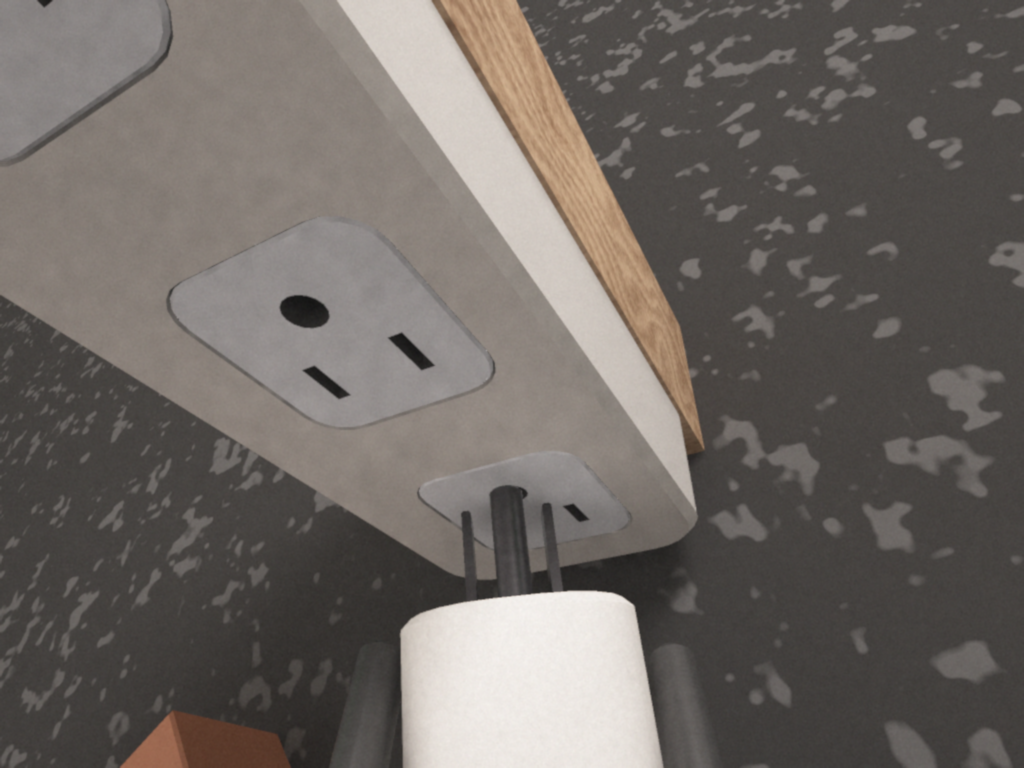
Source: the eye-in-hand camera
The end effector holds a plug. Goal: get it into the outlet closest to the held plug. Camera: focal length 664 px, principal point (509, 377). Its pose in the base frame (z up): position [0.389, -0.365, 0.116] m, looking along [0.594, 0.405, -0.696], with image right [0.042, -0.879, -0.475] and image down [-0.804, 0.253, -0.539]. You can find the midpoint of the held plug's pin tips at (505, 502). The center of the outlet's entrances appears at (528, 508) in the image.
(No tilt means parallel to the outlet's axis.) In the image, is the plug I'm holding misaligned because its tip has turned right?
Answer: No
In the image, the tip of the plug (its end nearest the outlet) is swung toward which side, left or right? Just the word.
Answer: left
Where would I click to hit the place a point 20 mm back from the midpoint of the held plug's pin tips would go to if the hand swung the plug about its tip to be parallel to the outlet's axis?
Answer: (504, 635)
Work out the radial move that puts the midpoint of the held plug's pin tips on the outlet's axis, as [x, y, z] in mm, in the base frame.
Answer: [0.0, -0.2, -7.3]
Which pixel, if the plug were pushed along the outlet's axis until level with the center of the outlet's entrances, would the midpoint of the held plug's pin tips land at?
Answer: (506, 490)
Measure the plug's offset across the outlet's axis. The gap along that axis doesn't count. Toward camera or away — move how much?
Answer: 6.4 mm away from the camera.
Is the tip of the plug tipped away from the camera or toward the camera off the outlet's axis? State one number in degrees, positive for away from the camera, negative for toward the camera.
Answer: -9.0
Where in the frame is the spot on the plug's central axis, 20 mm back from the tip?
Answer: (519, 640)
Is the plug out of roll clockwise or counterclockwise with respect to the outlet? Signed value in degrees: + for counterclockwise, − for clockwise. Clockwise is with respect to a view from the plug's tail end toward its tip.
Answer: -27.3
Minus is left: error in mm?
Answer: -3.5 mm
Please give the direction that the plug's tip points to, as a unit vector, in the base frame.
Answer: [0.98, 0.06, 0.19]
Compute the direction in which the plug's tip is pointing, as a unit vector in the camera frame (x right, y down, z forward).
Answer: [-0.10, -0.87, 0.48]
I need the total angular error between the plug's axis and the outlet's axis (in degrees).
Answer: 10.7°
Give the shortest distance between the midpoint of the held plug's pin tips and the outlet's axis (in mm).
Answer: 7.3 mm
